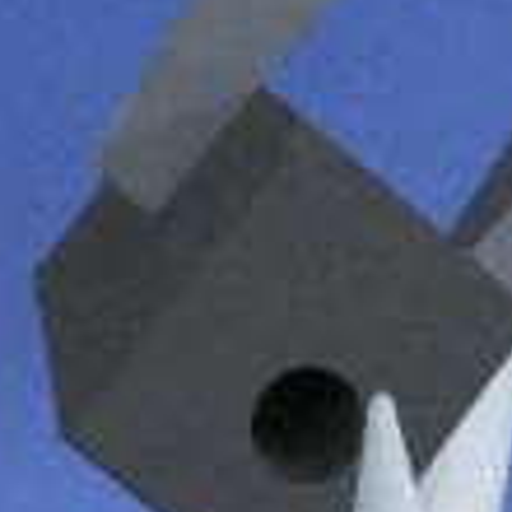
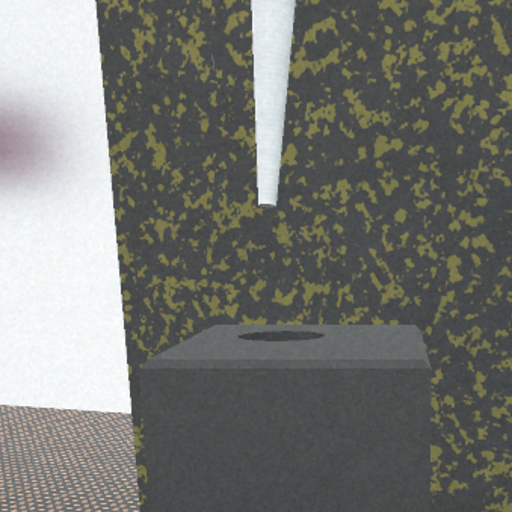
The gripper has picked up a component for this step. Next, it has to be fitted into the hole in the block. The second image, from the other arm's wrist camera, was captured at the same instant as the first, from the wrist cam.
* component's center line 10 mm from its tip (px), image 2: (270, 88)
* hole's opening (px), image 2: (281, 335)
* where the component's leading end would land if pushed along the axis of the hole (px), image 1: (354, 368)
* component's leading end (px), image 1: (381, 405)
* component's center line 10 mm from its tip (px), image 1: (384, 458)
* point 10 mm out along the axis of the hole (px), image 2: (278, 229)
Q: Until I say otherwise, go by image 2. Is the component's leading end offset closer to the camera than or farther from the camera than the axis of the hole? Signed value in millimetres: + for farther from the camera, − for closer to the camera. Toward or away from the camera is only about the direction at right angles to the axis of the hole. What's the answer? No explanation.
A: -5.1
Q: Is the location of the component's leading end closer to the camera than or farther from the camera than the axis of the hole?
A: closer
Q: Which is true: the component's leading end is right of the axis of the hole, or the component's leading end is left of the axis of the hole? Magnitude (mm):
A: 0.9 mm left
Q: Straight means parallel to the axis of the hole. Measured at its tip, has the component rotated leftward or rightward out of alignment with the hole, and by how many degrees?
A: Leftward, 4°
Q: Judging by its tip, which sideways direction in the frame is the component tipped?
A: Left
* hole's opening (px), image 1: (308, 425)
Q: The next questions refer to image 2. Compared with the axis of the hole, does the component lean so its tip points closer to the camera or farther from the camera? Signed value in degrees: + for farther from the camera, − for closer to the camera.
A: -10
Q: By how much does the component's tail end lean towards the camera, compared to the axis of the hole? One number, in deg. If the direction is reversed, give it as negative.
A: -10
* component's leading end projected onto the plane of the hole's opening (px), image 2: (272, 342)
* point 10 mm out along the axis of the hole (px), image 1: (327, 459)
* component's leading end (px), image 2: (267, 205)
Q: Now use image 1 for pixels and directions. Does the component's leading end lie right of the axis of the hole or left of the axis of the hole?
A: right
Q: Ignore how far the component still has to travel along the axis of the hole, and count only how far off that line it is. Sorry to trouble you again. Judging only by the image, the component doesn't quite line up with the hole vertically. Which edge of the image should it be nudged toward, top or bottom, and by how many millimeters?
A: Bottom, 3.9 mm
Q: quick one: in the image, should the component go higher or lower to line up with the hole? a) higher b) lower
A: b
